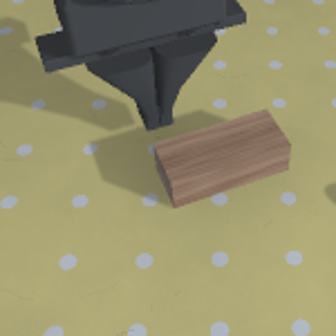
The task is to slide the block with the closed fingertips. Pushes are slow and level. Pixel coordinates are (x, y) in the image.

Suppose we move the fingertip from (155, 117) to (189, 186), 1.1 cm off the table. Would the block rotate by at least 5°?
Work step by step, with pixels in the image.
In the image, it goes mostly down.
The center of mass is at (222, 156).
The push's line passes left of the center of mass.
Pushing down, left of the center of mass, turns it counterclockwise.
Answer: Yes
